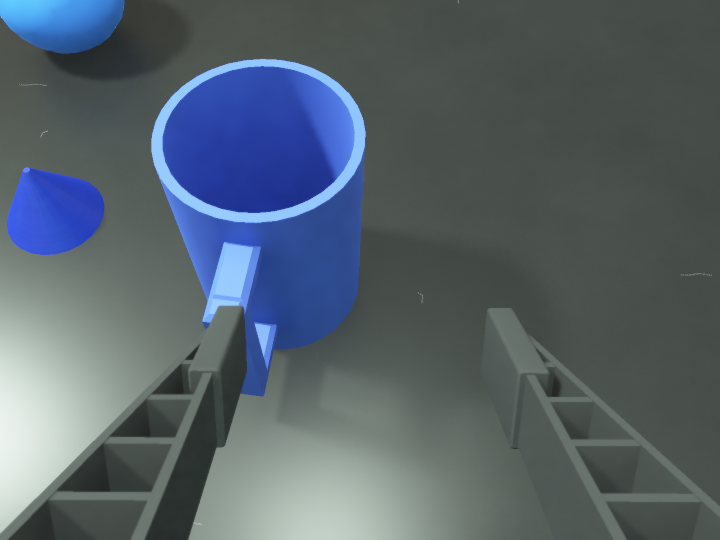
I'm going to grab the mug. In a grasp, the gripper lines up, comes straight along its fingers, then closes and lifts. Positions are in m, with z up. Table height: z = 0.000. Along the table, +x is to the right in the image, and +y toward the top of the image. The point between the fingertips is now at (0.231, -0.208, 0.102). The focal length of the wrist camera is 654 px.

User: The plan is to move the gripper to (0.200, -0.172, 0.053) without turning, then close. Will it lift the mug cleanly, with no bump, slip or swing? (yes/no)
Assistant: yes

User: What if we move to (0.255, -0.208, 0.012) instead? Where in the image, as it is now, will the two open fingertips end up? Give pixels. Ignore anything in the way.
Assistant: (337, 434) and (501, 435)

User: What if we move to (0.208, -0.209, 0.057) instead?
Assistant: (192, 397) and (386, 398)

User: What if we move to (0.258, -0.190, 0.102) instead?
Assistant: (349, 280) and (573, 283)
